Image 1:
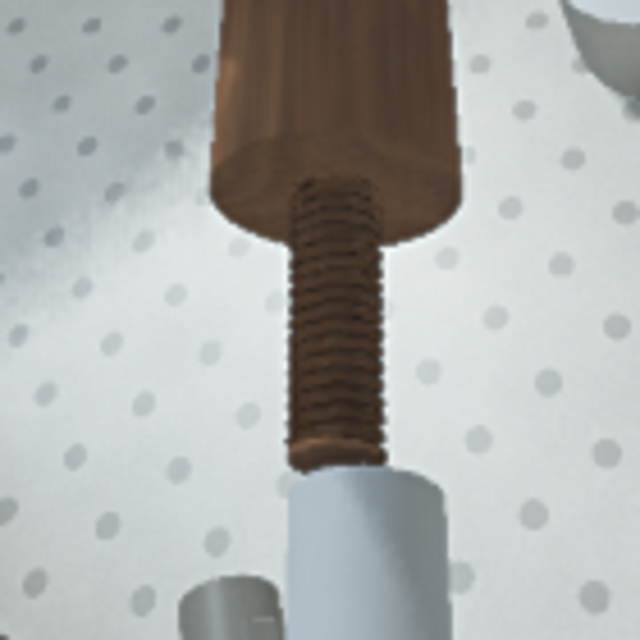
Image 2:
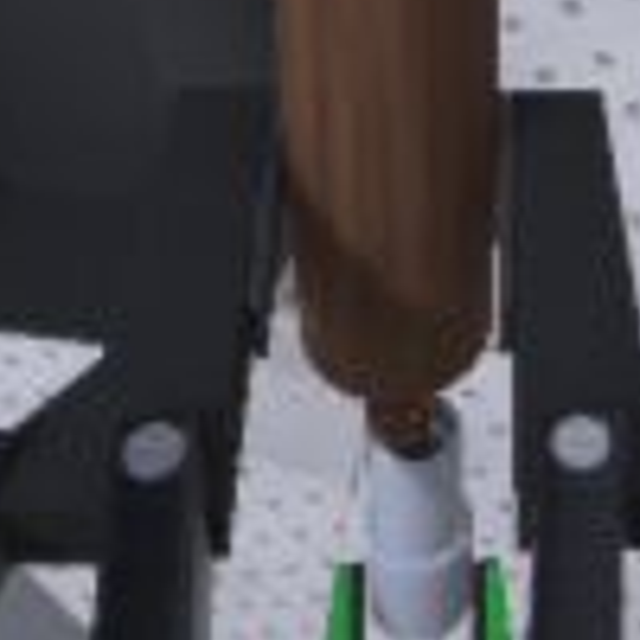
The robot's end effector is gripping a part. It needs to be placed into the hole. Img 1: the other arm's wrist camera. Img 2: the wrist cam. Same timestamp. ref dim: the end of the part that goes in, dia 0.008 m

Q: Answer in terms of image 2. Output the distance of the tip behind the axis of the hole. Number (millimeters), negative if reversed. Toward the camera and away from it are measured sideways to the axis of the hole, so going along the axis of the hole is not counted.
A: 0.0
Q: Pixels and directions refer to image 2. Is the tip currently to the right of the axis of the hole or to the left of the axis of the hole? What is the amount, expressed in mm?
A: 2.2 mm left
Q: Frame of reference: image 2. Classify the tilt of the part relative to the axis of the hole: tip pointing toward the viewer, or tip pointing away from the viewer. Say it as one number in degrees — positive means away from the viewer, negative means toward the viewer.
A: 0
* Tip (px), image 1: (336, 464)
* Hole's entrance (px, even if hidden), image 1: (366, 491)
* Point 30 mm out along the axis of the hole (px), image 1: (359, 125)
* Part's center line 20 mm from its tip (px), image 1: (335, 211)
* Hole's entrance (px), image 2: (417, 428)
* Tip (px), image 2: (398, 422)
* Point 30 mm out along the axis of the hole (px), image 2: (415, 282)
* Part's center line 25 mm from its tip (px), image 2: (395, 301)
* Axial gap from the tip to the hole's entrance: 1.8 mm
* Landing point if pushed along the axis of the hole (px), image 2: (399, 430)
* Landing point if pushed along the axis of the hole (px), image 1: (336, 490)
